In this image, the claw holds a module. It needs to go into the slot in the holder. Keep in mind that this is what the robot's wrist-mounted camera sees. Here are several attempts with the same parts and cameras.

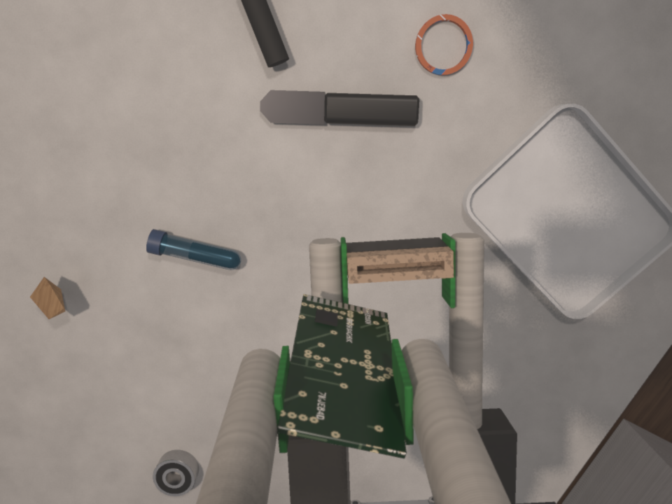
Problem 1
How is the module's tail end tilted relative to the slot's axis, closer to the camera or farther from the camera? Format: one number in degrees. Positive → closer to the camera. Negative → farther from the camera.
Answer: -7
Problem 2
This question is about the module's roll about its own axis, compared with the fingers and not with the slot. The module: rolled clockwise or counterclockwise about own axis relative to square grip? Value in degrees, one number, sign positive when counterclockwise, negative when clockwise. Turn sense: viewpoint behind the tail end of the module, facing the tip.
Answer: -17
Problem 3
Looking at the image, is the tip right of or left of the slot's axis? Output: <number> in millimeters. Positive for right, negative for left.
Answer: -21
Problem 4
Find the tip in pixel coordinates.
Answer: [345, 305]
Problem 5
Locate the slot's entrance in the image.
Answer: [400, 267]
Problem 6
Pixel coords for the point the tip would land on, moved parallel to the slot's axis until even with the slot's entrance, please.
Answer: [344, 297]
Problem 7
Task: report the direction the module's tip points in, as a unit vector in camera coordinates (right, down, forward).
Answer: [0.02, -0.36, 0.93]
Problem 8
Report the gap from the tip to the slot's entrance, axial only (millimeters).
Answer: 8

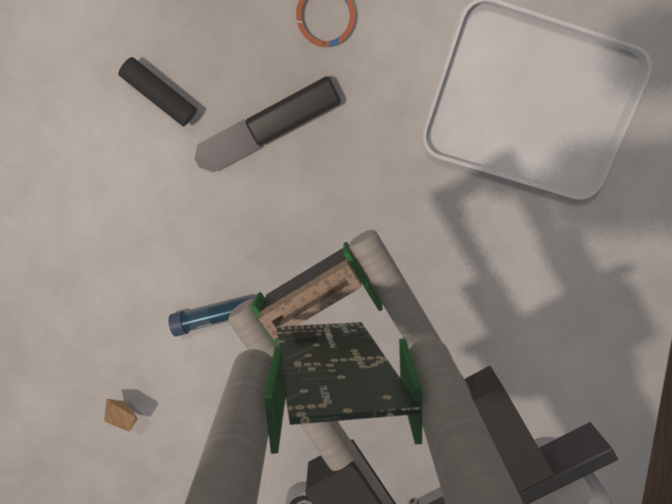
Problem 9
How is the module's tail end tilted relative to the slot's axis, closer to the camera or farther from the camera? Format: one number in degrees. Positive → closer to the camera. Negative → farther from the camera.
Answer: 7
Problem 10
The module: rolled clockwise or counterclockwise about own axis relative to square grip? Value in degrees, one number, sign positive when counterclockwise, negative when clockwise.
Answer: -3
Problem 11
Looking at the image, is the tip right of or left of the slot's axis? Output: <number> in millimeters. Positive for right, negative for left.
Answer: 3
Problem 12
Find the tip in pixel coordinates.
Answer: [319, 326]
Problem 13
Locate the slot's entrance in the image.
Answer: [310, 303]
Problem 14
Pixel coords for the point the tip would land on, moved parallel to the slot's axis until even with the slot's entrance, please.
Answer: [319, 317]
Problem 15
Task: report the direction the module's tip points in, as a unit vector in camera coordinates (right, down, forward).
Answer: [-0.16, -0.15, 0.97]
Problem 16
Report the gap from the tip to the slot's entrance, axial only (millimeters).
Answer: 7
